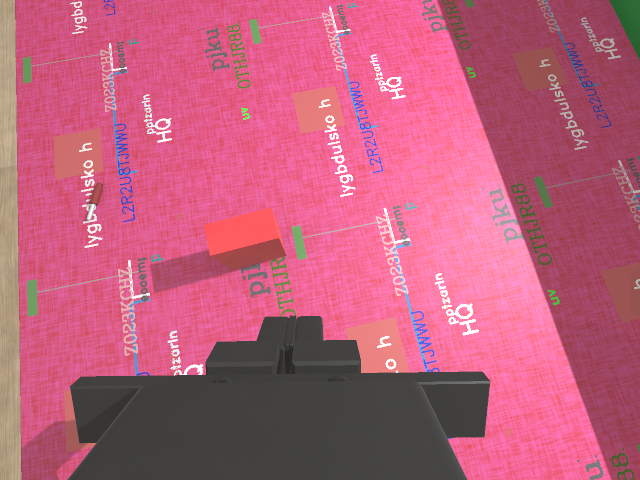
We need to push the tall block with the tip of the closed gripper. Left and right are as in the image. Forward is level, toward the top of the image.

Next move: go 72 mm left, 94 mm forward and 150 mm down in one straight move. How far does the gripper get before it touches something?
About 151 mm
